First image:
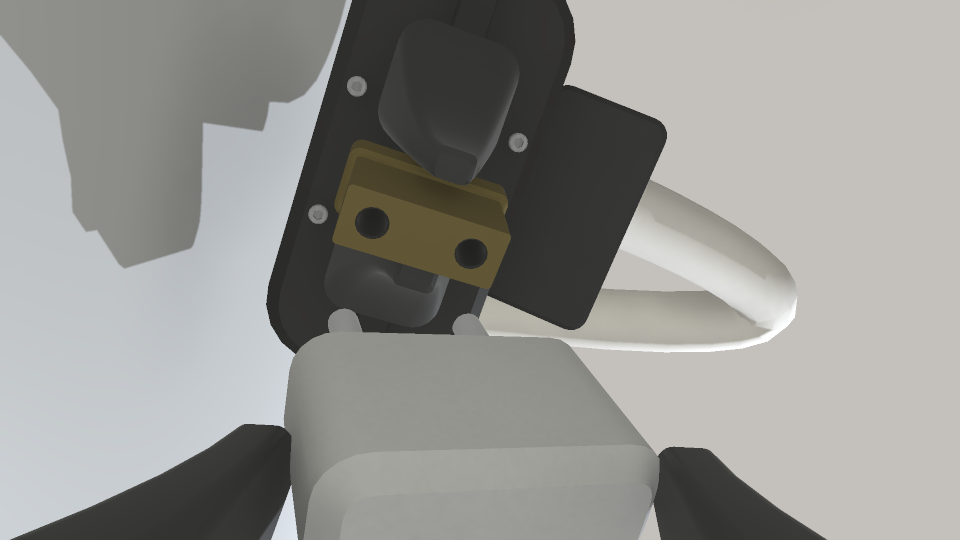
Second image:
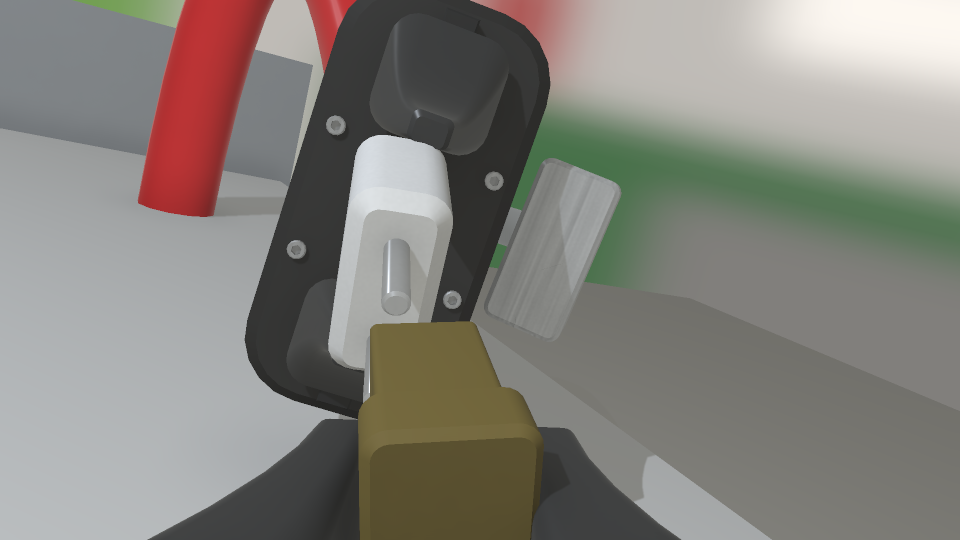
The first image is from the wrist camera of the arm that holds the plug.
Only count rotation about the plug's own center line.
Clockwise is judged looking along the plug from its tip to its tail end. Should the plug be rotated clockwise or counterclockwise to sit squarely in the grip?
clockwise
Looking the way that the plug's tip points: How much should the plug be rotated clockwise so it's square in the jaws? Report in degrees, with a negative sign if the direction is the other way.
-10
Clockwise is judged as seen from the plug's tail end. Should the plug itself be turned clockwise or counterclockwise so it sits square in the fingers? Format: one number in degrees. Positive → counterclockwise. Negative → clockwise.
10
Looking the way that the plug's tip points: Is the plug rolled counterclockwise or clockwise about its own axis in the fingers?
clockwise
